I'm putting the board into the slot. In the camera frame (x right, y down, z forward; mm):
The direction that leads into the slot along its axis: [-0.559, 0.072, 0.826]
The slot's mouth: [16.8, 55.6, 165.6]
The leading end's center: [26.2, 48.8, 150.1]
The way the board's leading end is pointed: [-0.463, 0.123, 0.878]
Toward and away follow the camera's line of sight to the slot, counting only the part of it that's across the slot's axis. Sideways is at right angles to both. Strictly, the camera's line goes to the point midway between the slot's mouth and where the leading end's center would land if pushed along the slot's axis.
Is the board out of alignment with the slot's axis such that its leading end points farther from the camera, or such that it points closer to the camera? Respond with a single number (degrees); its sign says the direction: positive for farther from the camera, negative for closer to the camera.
7

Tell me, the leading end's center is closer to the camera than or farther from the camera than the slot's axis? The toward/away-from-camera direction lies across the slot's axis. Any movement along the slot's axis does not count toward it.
closer

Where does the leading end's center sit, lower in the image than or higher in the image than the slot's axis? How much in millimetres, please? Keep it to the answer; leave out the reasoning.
higher, 5 mm
